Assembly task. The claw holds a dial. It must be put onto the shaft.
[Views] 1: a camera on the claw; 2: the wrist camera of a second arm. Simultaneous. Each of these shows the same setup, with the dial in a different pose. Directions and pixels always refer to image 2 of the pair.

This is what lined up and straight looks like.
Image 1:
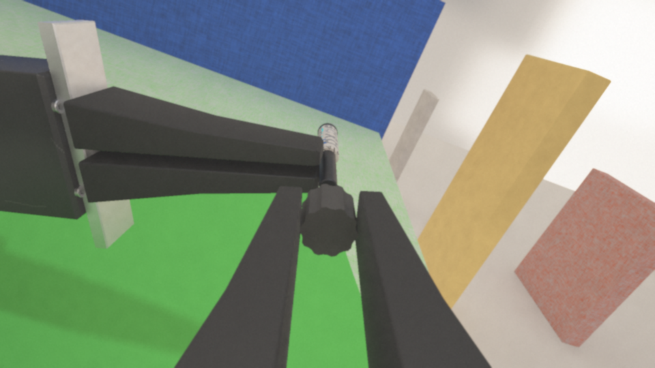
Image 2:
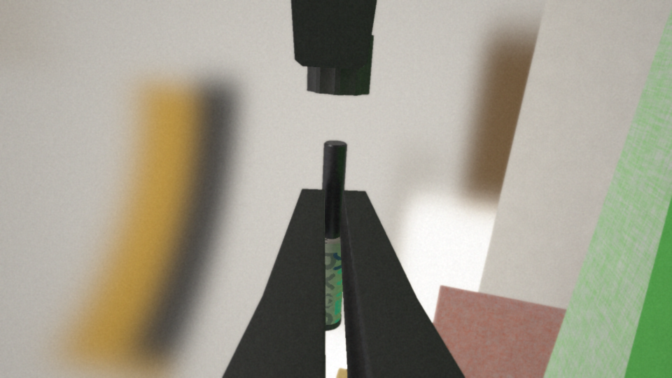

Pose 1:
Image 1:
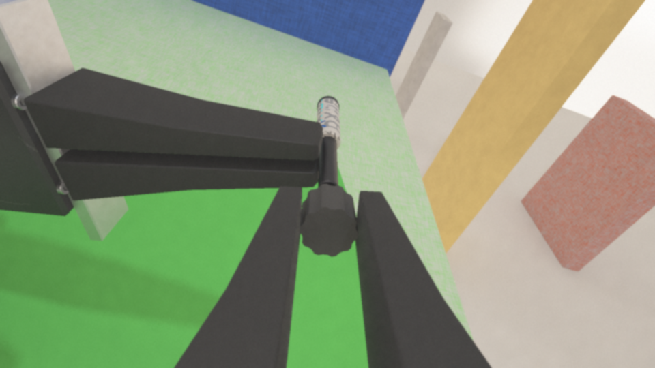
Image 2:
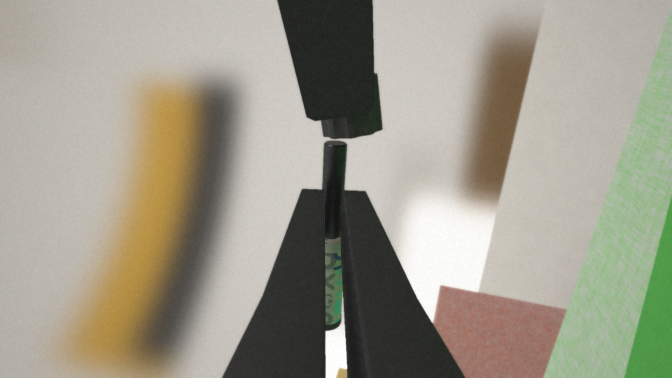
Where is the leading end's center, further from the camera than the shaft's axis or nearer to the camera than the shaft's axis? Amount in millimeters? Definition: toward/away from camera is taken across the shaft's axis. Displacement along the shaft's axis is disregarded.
1 mm further
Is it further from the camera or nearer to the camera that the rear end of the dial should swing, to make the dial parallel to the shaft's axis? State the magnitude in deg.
0.7 degrees further
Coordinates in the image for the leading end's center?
[352, 131]

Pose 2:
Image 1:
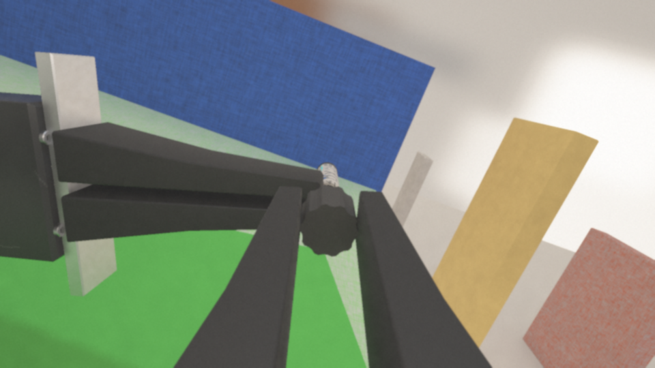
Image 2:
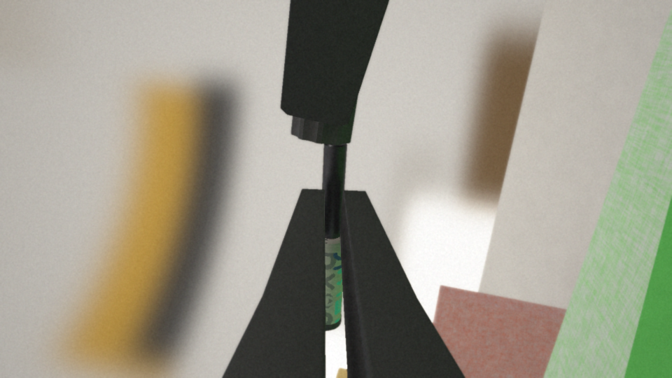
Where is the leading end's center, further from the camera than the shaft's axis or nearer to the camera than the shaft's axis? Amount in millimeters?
1 mm nearer
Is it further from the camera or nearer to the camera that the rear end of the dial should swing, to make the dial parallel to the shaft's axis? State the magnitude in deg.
0.2 degrees nearer
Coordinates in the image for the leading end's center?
[321, 136]

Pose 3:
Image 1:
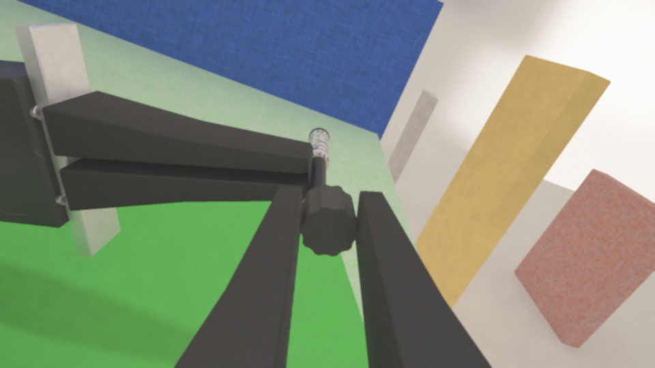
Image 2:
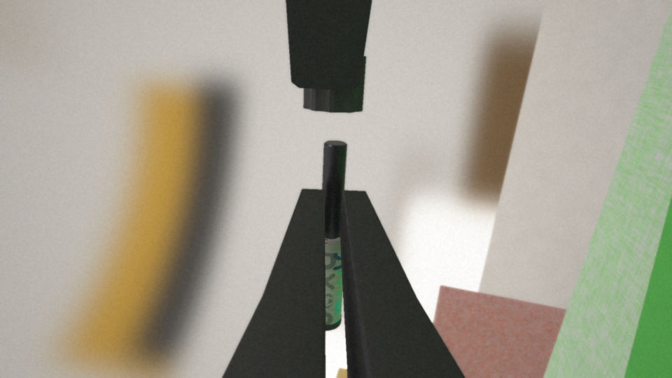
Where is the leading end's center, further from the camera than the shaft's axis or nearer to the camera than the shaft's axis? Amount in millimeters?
4 mm further
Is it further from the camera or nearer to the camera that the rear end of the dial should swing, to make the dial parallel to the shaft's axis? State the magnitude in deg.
2.0 degrees nearer
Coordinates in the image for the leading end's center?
[333, 108]

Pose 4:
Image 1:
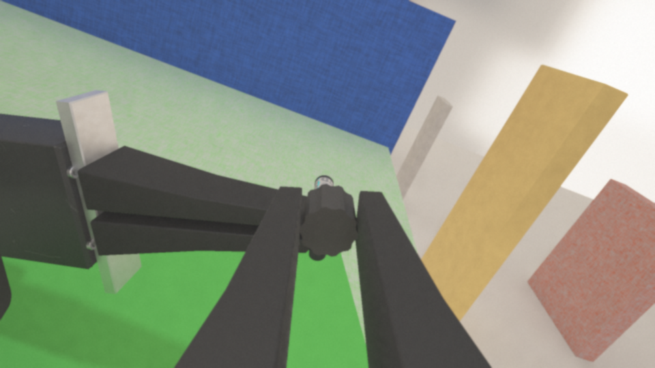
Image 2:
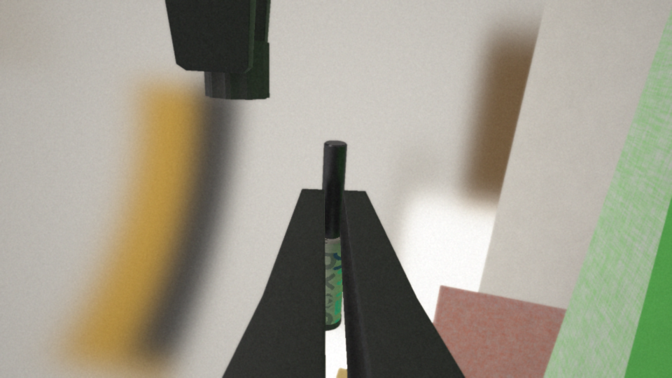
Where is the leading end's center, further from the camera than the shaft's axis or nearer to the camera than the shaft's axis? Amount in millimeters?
5 mm further
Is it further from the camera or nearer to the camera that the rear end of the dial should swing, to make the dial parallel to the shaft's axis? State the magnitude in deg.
2.3 degrees nearer
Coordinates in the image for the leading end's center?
[238, 96]
